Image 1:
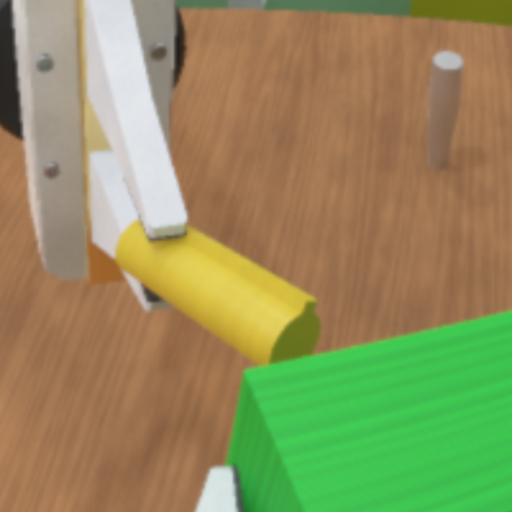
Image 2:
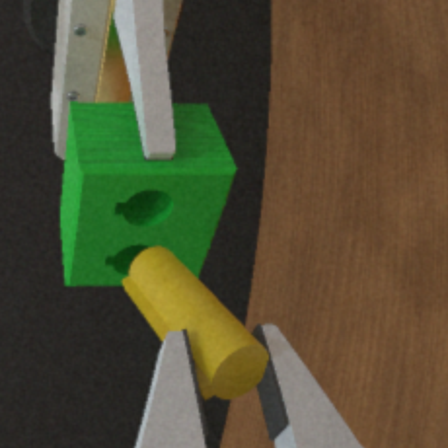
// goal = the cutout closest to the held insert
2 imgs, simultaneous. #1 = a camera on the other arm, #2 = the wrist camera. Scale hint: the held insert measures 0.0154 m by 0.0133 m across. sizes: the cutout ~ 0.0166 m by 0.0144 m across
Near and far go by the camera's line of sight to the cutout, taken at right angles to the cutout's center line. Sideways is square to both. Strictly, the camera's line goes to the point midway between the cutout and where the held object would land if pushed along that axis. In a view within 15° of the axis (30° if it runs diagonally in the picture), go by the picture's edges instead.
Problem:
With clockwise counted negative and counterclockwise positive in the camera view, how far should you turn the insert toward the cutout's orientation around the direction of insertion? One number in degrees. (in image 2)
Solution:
-23°
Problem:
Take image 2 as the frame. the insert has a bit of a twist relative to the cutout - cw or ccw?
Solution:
ccw
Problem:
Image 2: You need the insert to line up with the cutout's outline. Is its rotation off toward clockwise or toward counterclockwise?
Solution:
It's off toward counterclockwise.
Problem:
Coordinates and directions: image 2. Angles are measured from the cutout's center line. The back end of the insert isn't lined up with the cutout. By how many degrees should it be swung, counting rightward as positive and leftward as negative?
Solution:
-17°
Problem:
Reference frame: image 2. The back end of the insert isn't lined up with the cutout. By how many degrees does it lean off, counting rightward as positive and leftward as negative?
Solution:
+17°
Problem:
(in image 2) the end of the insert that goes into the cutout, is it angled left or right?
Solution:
left
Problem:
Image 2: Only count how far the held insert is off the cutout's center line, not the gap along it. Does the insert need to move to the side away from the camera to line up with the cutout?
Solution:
No
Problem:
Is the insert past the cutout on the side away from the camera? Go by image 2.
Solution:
Yes
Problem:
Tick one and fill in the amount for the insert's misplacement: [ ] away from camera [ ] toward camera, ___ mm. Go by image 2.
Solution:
Away from camera, 4.7 mm
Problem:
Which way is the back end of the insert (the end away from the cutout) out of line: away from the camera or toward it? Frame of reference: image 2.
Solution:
Toward it
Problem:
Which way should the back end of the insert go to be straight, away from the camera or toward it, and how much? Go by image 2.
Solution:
Away from the camera, 19 degrees.
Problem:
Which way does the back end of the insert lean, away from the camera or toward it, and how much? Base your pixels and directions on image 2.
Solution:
Toward the camera, 19 degrees.
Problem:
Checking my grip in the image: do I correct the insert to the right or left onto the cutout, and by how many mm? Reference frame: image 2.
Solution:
Right, 2.4 mm
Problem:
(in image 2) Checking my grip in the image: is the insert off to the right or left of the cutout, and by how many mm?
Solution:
Left, 2.4 mm
